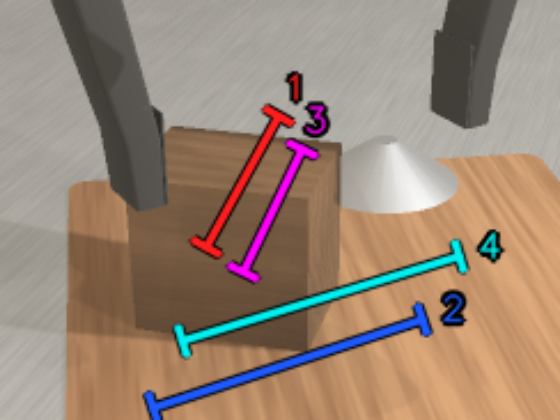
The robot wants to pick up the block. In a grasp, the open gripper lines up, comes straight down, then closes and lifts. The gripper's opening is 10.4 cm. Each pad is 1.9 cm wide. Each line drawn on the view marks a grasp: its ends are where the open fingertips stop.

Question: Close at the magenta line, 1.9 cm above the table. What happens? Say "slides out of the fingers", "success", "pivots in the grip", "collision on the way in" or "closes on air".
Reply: collision on the way in
